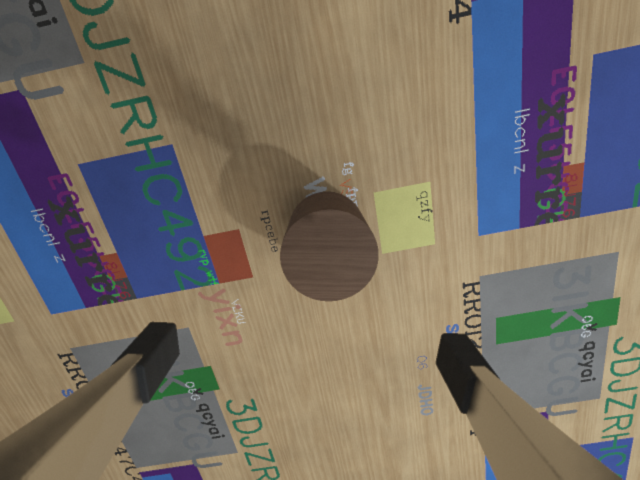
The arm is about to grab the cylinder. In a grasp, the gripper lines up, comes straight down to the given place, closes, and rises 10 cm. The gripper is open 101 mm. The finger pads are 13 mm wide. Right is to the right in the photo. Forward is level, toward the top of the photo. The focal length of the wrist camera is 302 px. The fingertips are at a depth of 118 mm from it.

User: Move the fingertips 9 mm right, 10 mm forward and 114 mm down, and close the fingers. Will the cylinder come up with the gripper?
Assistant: Yes.

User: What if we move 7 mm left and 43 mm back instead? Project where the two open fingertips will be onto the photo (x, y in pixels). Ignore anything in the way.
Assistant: (177, 422) and (410, 429)

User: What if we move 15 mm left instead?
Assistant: (140, 339) and (400, 348)

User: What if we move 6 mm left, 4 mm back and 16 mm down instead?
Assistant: (182, 324) and (410, 333)

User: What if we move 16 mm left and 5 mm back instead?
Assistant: (140, 351) and (396, 360)
